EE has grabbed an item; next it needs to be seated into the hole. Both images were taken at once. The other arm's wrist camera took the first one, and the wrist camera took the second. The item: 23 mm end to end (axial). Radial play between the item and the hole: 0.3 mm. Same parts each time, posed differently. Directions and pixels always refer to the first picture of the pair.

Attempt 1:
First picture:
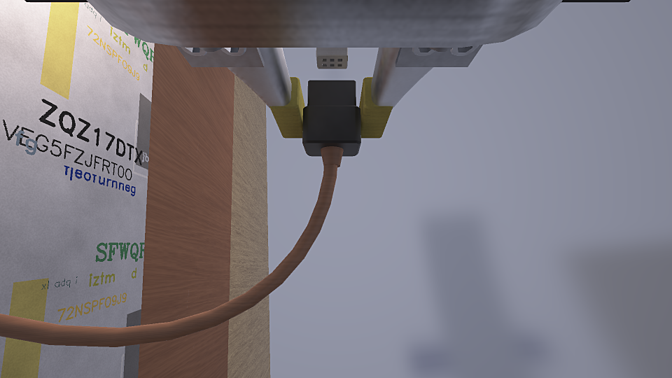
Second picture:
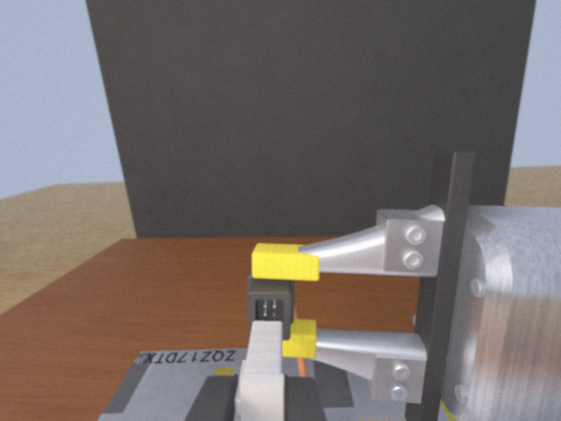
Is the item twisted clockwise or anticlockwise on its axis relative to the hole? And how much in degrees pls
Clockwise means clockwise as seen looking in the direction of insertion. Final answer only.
0°
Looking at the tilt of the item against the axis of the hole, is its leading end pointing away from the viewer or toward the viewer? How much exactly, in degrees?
0°
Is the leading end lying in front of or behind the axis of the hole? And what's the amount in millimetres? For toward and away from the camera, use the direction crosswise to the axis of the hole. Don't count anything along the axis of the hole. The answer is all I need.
0 mm
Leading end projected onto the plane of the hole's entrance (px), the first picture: [332, 89]
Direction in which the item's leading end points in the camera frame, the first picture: [0.00, 0.98, -0.18]

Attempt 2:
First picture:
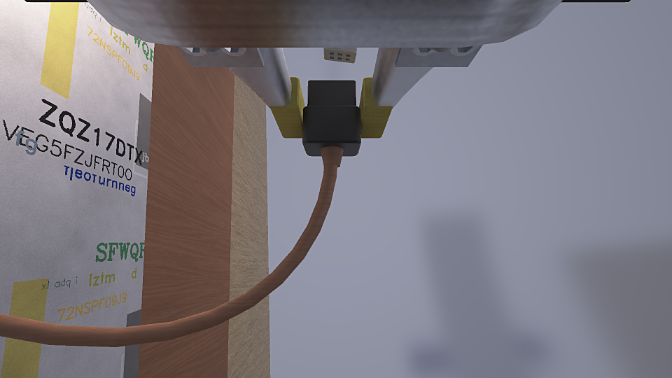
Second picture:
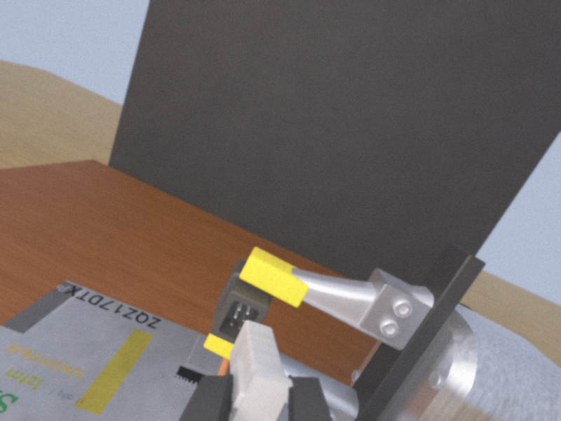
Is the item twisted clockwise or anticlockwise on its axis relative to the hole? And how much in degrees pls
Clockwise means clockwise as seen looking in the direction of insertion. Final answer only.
Anticlockwise, 2°
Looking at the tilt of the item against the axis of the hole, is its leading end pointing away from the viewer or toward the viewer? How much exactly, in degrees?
Away, 9°
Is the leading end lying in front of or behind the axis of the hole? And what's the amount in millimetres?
In front, 4 mm
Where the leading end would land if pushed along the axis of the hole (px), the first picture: [339, 83]
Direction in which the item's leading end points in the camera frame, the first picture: [-0.11, 0.99, -0.01]

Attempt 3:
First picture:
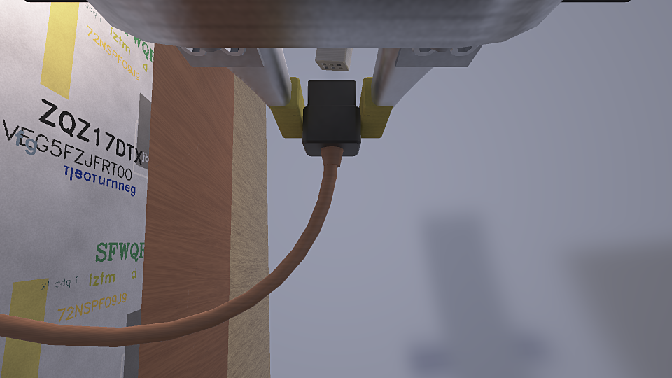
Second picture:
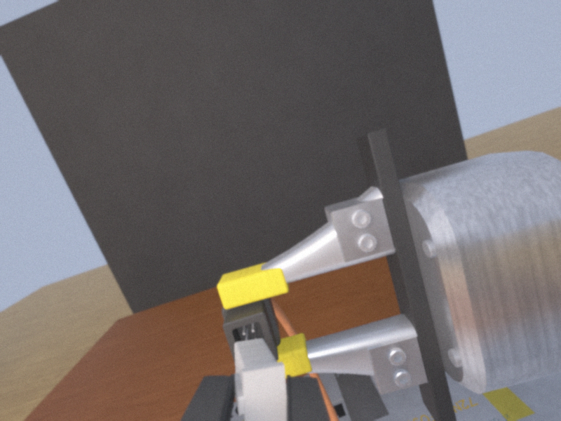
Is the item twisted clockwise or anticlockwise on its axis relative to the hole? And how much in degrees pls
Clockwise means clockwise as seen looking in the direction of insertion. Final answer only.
Clockwise, 14°
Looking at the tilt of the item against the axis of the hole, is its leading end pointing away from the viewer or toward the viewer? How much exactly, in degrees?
Away, 13°
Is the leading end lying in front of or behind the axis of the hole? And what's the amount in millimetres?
0 mm
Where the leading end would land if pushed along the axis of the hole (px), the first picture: [332, 89]
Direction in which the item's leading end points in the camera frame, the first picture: [-0.16, 0.99, 0.04]

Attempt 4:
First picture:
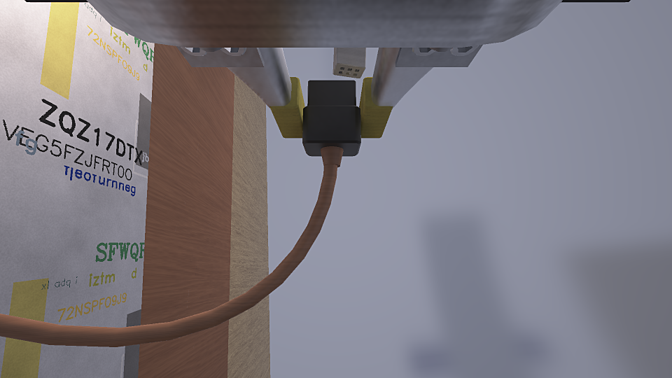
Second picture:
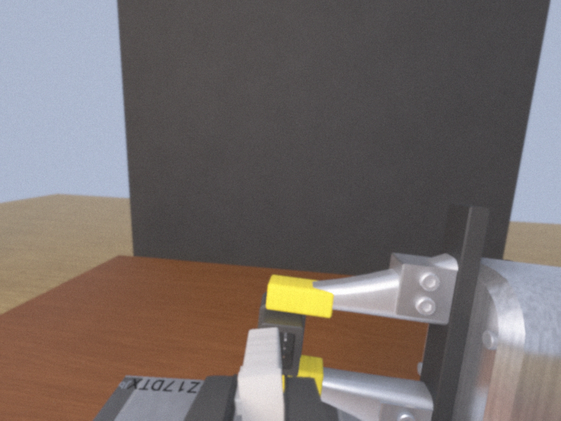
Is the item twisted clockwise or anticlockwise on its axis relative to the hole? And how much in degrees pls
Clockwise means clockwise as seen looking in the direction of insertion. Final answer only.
Anticlockwise, 11°
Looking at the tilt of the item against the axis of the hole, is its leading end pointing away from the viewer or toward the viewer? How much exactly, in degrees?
Away, 2°
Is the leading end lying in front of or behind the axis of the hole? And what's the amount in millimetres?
Behind, 5 mm
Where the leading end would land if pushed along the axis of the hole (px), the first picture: [349, 95]
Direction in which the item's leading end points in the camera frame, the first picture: [-0.04, 0.99, -0.14]
